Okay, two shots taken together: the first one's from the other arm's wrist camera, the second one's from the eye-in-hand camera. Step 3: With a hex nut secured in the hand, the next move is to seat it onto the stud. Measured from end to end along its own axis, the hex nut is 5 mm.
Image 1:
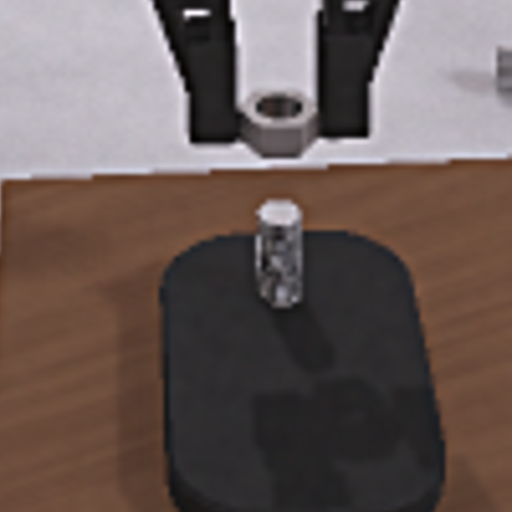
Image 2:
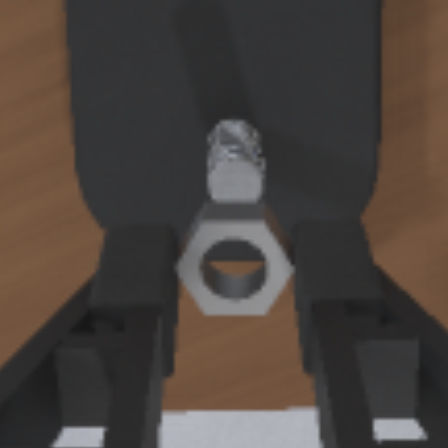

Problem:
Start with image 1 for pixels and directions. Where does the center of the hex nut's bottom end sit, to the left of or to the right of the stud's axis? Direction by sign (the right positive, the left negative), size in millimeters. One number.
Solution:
0.0

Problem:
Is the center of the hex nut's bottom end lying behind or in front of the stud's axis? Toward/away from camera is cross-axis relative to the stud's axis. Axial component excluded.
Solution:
Behind

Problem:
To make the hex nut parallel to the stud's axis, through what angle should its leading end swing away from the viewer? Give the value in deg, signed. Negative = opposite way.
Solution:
2
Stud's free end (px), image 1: [279, 212]
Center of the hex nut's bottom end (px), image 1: [277, 139]
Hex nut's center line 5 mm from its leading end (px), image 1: [279, 108]
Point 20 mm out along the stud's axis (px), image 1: [277, 89]
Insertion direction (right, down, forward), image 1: [0.07, 0.86, 0.50]
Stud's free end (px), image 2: [235, 185]
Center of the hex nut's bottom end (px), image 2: [236, 246]
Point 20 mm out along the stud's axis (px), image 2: [238, 265]
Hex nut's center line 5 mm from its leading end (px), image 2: [234, 269]
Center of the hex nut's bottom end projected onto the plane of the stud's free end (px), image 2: [235, 205]
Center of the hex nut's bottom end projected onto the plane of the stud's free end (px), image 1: [278, 203]

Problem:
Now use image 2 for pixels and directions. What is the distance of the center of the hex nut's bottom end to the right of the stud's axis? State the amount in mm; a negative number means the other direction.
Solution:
-0.1

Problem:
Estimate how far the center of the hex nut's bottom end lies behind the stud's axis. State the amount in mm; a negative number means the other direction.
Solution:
2.3

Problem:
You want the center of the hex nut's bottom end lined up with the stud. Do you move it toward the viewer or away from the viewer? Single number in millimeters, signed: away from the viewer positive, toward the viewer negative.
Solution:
-2.3
